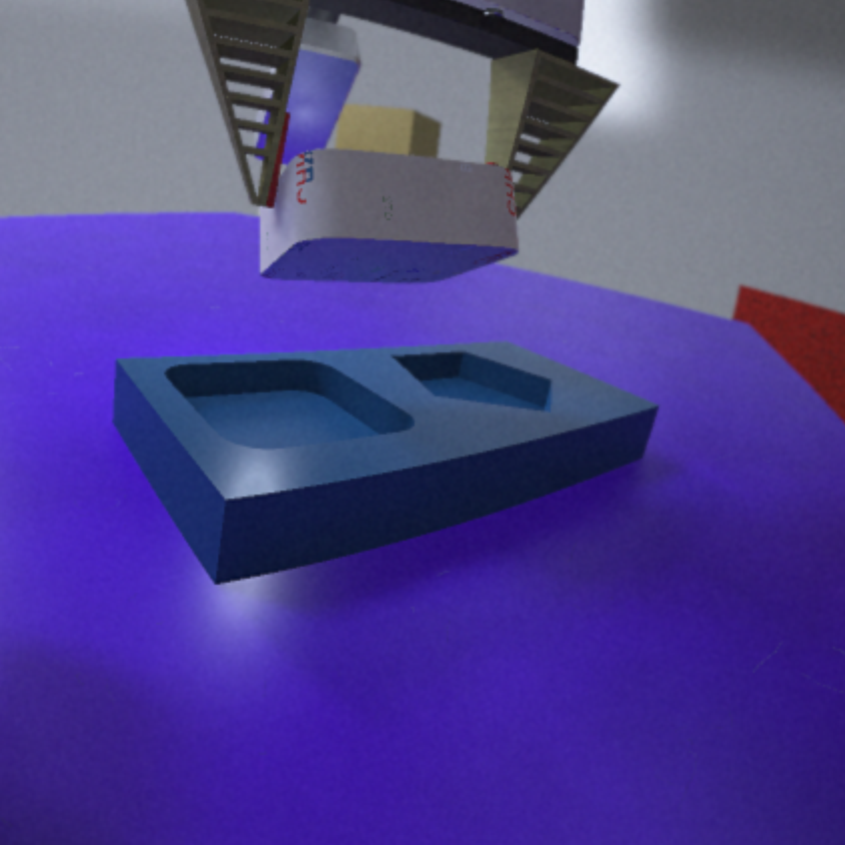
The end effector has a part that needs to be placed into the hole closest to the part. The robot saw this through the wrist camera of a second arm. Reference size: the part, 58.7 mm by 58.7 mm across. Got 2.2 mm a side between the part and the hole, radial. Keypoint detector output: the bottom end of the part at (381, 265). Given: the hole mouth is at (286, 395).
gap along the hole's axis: 45.0 mm
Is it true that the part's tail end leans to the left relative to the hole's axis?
yes
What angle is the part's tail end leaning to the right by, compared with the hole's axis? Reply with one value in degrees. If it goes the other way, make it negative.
-9
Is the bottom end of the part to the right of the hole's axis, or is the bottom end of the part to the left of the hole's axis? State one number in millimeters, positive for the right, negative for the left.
+21.3
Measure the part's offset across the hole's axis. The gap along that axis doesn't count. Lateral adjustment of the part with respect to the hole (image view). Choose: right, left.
Left
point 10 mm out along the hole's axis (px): (290, 364)
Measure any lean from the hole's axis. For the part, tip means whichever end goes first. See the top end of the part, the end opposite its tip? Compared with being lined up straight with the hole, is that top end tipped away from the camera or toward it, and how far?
Away from the camera, 19 degrees.
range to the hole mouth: 19.0 cm
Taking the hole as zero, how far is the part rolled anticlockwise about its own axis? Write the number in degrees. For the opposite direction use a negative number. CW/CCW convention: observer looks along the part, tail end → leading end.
-18
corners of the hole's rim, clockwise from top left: (154, 365), (318, 357), (430, 426), (236, 453)
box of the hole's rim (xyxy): [154, 357, 430, 453]
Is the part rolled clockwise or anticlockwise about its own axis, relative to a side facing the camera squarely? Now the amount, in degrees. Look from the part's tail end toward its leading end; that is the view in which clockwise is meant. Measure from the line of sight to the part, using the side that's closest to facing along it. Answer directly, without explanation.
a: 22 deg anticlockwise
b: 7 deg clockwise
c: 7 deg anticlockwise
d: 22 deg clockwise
a
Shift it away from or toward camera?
Away
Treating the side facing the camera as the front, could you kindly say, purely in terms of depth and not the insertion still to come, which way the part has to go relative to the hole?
Toward the back
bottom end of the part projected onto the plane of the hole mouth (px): (354, 419)
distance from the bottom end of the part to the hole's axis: 23.6 mm
